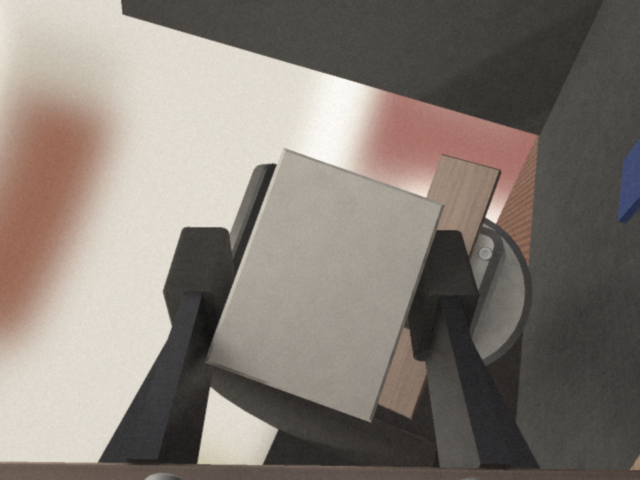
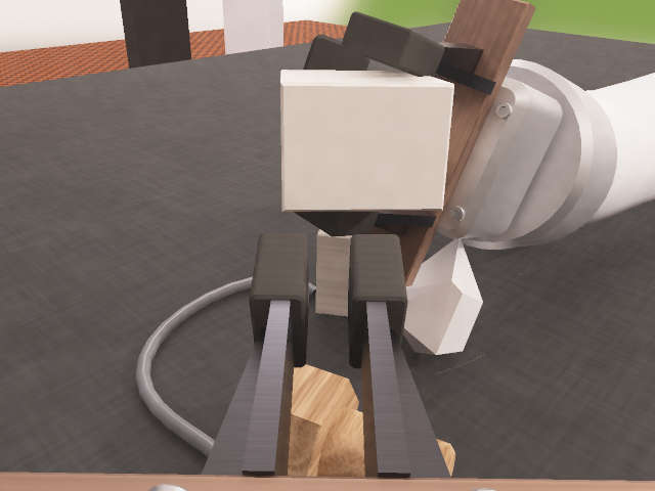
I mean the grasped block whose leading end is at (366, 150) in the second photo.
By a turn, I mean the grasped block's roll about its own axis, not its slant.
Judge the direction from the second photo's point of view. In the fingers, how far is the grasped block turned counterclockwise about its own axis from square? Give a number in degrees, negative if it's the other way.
+19

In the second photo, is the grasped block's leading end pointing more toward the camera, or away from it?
Toward

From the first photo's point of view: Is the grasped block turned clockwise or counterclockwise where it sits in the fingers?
Clockwise

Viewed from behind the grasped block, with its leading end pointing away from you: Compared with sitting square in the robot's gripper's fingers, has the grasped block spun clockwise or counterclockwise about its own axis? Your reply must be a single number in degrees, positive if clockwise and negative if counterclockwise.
+19

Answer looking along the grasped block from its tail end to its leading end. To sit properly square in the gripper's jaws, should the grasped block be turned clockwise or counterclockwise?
Counterclockwise
